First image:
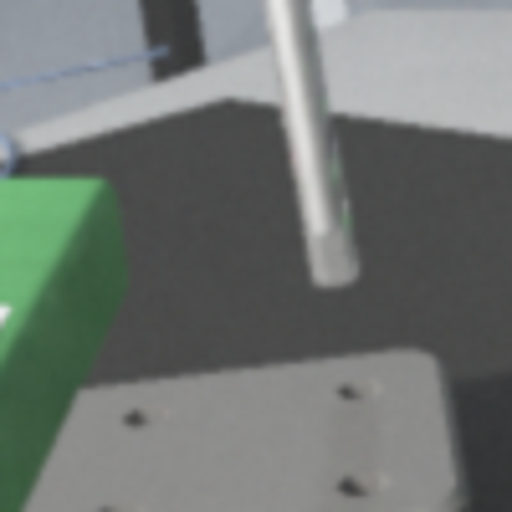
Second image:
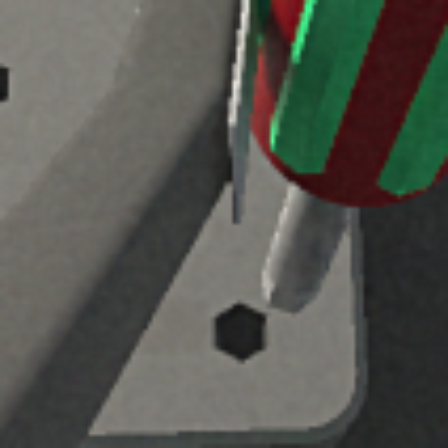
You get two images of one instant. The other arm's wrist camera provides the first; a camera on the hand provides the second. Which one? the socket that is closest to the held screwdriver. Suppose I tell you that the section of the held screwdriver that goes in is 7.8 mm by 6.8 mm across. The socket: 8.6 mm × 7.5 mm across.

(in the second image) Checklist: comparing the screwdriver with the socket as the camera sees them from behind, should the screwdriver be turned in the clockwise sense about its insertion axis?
Yes
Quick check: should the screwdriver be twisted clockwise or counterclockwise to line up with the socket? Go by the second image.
clockwise
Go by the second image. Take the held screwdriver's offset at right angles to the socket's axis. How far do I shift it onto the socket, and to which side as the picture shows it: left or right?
4.9 mm to the left
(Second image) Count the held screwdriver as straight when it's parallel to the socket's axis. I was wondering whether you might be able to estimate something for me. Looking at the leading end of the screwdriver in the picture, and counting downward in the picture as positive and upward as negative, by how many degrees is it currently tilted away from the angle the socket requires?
+2°
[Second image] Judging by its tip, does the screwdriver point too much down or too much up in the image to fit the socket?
down
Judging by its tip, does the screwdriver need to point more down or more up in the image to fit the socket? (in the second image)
up
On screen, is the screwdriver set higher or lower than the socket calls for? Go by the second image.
higher
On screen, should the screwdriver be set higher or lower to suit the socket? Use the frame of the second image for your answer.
lower
